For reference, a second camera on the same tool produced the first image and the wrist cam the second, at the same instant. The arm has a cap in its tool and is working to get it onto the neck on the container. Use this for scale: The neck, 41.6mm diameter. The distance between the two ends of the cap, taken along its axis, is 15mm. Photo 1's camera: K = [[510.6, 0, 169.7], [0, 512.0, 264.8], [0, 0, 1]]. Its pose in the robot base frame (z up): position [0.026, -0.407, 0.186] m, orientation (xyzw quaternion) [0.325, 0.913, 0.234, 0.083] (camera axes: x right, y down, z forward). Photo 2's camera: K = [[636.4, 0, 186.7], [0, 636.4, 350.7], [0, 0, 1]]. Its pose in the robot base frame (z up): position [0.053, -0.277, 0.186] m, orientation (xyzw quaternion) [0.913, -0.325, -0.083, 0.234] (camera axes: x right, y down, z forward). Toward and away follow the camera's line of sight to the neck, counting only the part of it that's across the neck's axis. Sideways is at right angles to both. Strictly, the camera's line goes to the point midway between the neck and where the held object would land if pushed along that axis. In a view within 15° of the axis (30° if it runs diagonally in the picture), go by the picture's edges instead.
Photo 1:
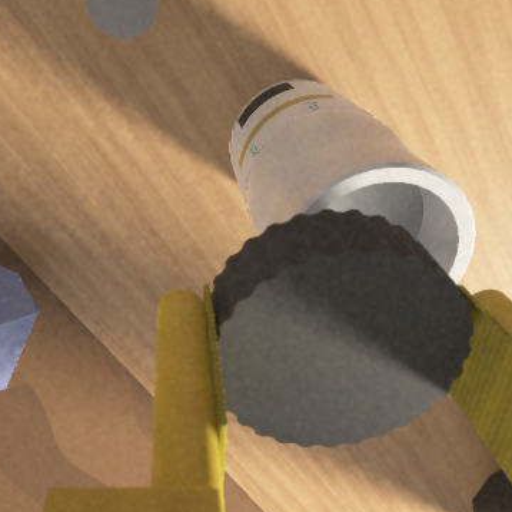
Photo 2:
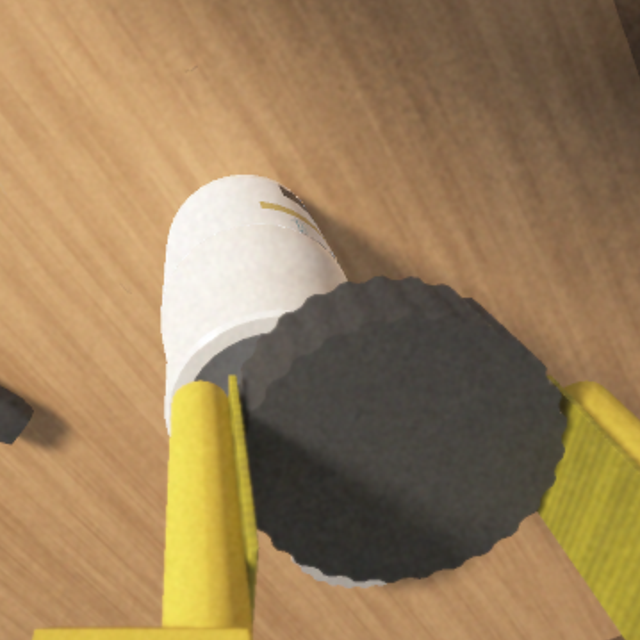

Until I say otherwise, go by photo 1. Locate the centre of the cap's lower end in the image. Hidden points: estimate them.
(318, 312)
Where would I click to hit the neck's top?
(377, 257)
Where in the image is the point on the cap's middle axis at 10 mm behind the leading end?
(332, 343)
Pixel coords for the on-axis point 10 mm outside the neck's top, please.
(394, 281)
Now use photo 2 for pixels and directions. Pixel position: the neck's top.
(277, 413)
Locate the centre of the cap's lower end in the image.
(372, 409)
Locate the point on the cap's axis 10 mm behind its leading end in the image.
(389, 444)
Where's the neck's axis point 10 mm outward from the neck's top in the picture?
(284, 447)
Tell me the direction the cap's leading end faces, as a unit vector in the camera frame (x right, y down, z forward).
[0.01, -0.44, 0.90]
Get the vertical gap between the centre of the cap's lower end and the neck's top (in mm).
10 mm
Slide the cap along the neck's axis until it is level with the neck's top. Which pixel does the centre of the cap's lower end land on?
(358, 379)
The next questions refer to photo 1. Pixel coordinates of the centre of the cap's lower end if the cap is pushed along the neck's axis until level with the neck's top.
(307, 287)
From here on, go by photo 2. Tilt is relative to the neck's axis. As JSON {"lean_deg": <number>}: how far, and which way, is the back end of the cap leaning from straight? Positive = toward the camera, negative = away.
{"lean_deg": 3}
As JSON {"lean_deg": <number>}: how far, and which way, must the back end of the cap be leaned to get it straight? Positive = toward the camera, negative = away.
{"lean_deg": -3}
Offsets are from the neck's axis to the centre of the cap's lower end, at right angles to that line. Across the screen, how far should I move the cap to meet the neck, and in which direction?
16 mm to the left
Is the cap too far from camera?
No
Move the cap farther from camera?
Yes
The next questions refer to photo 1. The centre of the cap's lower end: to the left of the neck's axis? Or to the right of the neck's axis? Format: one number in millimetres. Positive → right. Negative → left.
-16
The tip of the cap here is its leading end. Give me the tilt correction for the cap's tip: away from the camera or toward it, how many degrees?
Away from the camera, 2°
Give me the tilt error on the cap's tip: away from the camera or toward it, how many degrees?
Toward the camera, 2°
